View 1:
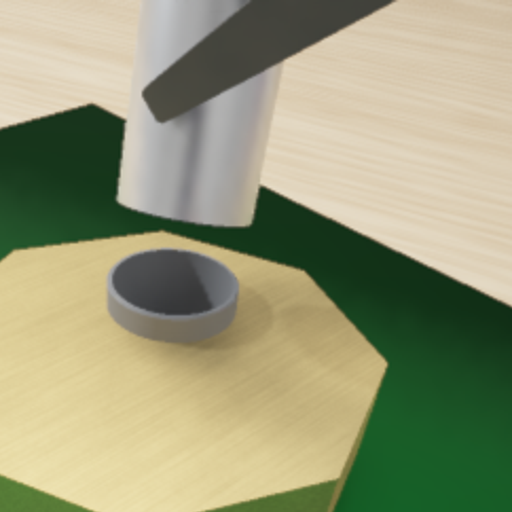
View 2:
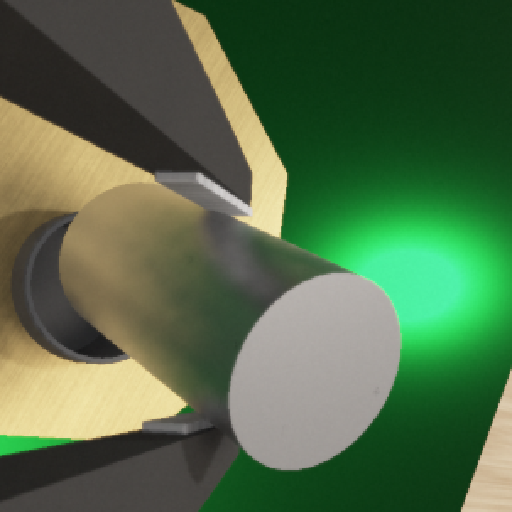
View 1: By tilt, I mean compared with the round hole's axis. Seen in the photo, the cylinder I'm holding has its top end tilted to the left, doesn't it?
No

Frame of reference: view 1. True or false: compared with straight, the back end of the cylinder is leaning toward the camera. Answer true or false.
false

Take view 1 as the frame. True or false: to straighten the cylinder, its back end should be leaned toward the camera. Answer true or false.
true

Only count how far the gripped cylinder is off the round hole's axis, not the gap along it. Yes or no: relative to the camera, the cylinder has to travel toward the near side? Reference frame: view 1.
No

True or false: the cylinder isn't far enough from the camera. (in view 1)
True

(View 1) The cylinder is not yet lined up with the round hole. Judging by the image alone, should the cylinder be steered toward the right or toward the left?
Toward the left

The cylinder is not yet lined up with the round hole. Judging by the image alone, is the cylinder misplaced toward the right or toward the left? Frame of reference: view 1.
Toward the right
